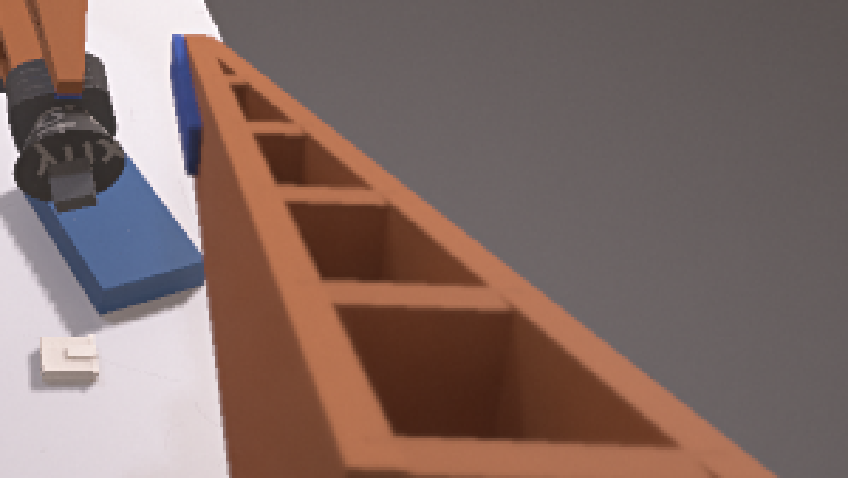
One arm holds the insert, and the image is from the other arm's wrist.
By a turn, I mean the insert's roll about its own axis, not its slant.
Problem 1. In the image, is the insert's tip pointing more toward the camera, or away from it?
Toward
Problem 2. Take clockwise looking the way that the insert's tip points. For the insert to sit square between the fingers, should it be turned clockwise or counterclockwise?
Counterclockwise
